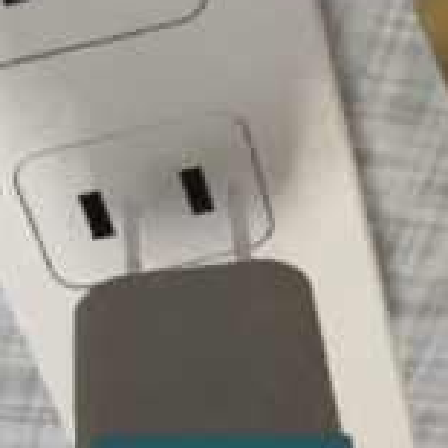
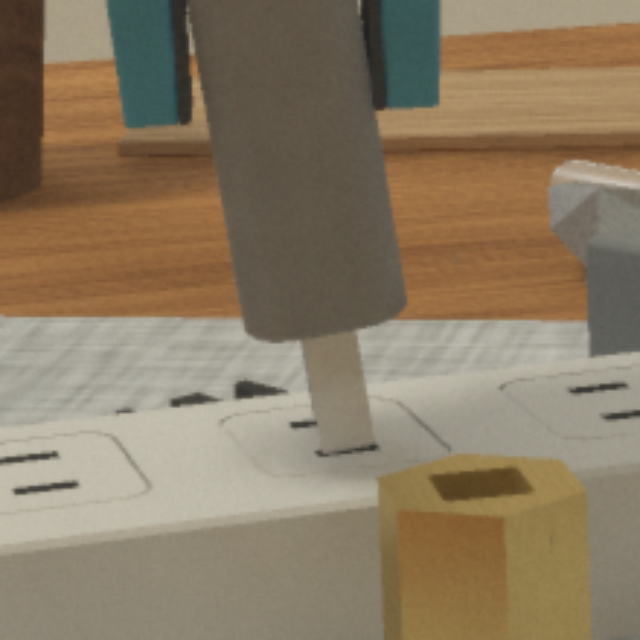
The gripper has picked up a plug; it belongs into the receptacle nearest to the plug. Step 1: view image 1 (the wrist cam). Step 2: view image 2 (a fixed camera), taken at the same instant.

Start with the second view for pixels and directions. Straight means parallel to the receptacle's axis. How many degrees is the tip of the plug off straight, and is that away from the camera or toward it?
2°, away from the camera

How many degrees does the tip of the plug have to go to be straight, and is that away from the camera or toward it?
2°, toward the camera

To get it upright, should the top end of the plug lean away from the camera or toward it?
away

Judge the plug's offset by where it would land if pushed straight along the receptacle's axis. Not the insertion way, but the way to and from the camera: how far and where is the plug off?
4 mm too close to the camera

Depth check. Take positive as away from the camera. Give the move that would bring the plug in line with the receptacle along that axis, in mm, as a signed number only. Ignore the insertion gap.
+4

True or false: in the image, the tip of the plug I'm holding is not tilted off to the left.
True

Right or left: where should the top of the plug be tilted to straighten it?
right

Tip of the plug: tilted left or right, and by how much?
Right by 7°

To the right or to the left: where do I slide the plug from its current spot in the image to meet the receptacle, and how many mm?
To the left, 1 mm

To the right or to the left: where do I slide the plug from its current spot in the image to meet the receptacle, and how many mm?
To the left, 1 mm

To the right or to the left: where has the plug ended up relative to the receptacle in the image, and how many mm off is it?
To the right, 1 mm
